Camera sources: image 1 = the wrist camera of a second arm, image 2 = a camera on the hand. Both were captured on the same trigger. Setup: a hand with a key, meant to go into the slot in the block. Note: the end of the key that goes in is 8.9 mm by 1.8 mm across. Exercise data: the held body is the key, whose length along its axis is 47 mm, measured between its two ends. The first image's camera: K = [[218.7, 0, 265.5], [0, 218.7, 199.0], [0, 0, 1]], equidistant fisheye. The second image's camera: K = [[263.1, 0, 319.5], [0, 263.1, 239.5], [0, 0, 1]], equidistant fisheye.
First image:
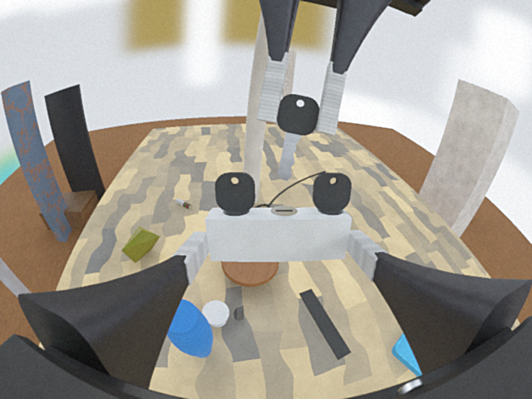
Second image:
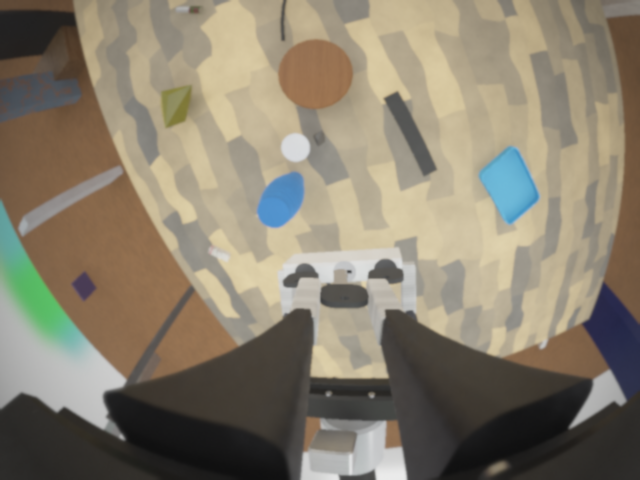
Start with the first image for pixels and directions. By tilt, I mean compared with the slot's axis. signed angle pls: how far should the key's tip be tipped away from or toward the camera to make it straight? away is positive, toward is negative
+2°
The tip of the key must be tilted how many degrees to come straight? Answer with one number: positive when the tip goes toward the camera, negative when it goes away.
-2°
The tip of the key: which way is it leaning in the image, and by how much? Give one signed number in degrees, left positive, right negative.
10°
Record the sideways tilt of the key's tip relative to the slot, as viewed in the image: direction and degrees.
Left, 10°
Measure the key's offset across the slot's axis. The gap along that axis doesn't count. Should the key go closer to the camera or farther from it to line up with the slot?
Closer
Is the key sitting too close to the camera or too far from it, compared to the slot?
Too far
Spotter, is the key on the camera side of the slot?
No
